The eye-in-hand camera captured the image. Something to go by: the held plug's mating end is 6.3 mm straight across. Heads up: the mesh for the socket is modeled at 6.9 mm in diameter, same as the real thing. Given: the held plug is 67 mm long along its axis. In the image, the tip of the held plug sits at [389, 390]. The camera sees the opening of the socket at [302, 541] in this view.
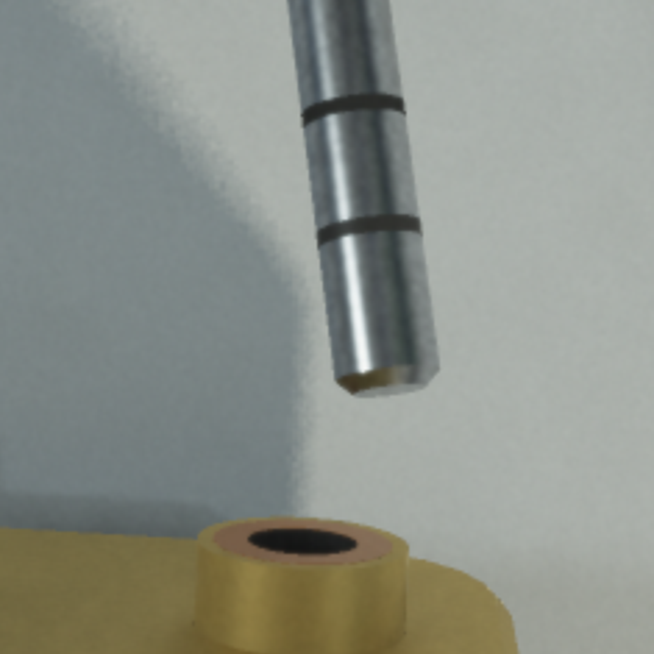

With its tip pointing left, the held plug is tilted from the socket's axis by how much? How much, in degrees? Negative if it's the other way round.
-10
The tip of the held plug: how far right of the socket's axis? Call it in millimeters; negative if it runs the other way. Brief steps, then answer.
Tip at [389, 390], socket at [302, 541]
Gap along the axis ≈ 10.7 mm
Pushed straight in, it lands at [381, 568]
Its miss has a component of 79.5 px right
Scale that way ≈ 16.42 px/mm
Offset = 79.5 / 16.42 = 4.8 mm
Answer: 4.8
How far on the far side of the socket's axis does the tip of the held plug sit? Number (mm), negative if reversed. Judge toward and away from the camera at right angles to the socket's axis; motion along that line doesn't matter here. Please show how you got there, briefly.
Tip at [389, 390], socket at [302, 541]
Gap along the axis ≈ 10.7 mm
Pushed straight in, it lands at [381, 568]
Its miss has a component of 21.9 px closer to the camera
Scale that way ≈ 4.07 px/mm
Offset = 21.9 / 4.07 = 5.4 mm
Answer: -5.4
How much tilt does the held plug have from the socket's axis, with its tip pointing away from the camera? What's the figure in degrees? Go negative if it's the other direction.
-18
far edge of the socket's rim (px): [304, 528]
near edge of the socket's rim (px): [301, 555]
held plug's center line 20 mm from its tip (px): [347, 70]
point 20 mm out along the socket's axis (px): [317, 222]
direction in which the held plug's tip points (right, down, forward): [0.11, 0.96, -0.25]
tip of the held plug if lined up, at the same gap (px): [310, 372]
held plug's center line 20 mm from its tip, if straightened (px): [406, 53]
